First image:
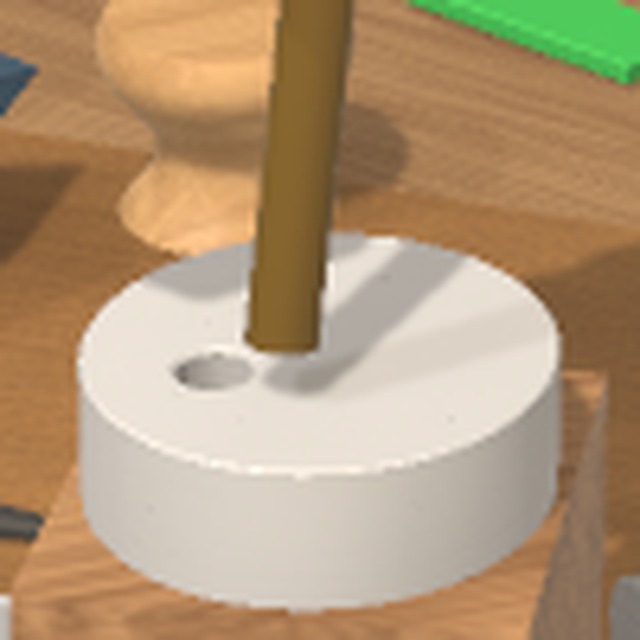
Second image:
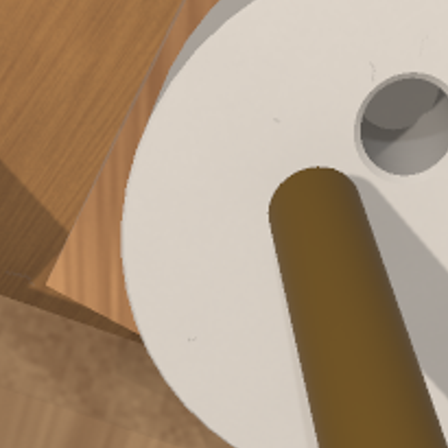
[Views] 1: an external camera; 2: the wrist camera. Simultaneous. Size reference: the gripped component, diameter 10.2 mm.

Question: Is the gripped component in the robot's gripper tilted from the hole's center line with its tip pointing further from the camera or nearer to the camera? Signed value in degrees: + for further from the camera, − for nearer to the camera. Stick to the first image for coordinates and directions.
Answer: -10.1
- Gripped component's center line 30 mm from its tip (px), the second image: [361, 377]
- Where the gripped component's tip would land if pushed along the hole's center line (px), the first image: [281, 394]
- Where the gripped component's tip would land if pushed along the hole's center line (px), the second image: [314, 186]
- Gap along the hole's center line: 8 mm

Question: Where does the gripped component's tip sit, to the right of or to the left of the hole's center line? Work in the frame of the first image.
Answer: Right

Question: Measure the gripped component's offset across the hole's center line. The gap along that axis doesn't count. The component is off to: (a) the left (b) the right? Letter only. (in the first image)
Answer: b

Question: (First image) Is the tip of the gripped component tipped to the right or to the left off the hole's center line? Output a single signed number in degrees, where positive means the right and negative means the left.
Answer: -6.0

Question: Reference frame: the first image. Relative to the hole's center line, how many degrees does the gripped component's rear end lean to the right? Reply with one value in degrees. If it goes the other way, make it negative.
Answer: 6.0

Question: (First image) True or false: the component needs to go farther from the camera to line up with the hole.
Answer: True
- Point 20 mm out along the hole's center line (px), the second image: [425, 190]
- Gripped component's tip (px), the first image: [281, 343]
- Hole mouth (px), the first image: [214, 367]
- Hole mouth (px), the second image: [408, 130]
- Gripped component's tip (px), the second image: [314, 210]
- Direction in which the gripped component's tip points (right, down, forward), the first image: [-0.13, 0.97, 0.18]
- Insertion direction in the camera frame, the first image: [-0.06, 0.93, 0.37]
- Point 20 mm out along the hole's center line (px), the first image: [213, 240]
